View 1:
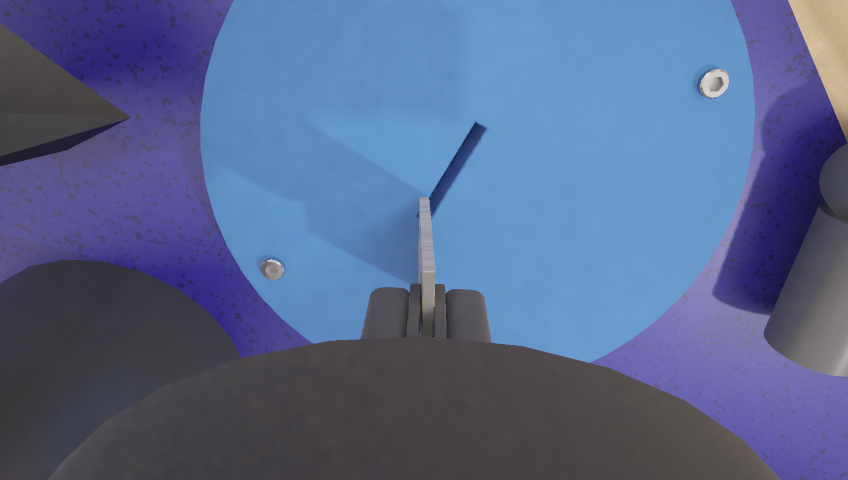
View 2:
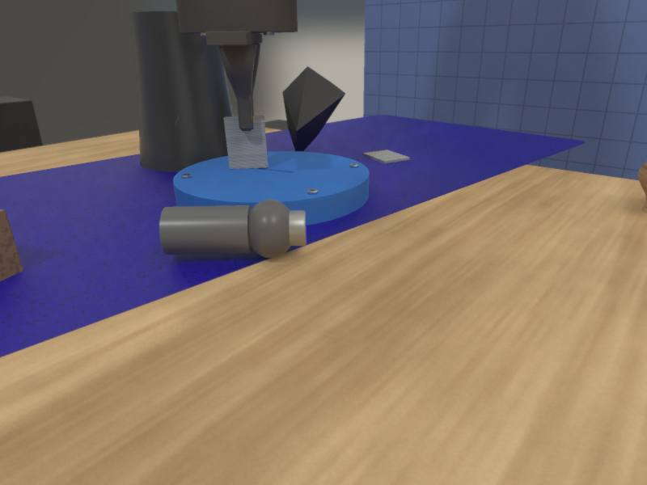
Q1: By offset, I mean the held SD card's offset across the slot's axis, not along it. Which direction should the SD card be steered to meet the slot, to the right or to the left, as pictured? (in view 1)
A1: It should be steered to the right.
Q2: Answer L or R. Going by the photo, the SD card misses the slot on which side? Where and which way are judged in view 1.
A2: L
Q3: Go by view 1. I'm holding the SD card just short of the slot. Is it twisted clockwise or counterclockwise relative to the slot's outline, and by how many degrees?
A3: Counterclockwise, 28 degrees.
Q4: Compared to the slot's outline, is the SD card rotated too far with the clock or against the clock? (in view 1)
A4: against
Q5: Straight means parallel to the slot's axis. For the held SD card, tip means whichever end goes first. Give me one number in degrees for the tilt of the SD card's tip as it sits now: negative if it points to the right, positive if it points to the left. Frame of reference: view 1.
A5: +3°
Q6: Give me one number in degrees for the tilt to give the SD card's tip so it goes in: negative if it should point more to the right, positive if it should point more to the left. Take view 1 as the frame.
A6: -3°
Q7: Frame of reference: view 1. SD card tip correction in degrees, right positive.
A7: 3
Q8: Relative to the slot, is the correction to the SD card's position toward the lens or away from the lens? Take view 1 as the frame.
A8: Toward the lens
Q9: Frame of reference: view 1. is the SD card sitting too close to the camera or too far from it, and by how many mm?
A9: too far from the camera, 17.0 mm
